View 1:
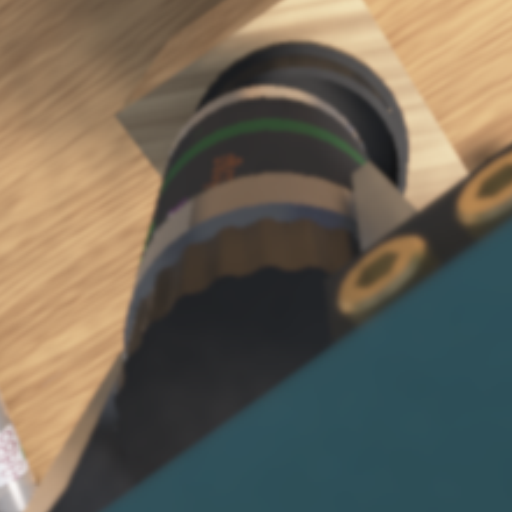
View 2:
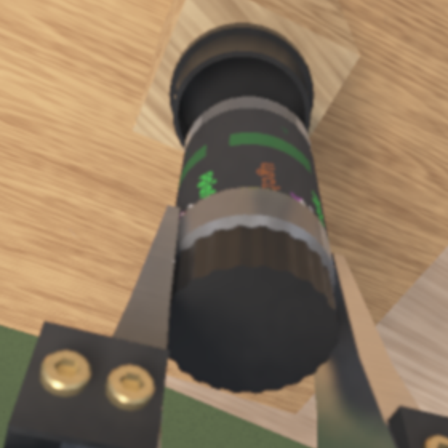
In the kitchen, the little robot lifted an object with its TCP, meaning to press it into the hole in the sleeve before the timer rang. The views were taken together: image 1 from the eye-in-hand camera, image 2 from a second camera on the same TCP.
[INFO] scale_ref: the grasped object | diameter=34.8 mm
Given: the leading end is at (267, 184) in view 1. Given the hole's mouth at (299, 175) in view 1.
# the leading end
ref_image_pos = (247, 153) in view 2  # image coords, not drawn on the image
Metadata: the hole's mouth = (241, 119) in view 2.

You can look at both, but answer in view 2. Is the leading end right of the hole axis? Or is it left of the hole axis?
Right
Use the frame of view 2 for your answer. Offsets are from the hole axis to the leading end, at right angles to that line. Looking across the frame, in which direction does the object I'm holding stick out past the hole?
To the right.
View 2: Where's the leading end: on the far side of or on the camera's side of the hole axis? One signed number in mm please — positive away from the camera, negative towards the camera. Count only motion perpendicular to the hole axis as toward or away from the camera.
5.7
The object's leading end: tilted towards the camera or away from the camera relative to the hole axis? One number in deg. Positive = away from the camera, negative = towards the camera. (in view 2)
2.1
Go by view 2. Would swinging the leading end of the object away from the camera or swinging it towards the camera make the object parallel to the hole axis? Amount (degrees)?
Towards, 2.1°
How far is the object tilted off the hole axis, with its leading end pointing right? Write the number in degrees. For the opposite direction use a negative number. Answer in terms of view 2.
0.4
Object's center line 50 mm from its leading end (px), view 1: (277, 320)
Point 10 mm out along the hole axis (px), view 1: (301, 193)
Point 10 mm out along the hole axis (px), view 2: (241, 136)
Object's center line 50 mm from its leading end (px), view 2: (248, 265)
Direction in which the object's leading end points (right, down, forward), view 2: [0.01, -0.61, 0.79]
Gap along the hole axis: 9.7 mm
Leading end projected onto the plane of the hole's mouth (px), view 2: (247, 136)
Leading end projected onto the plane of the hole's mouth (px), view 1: (268, 168)
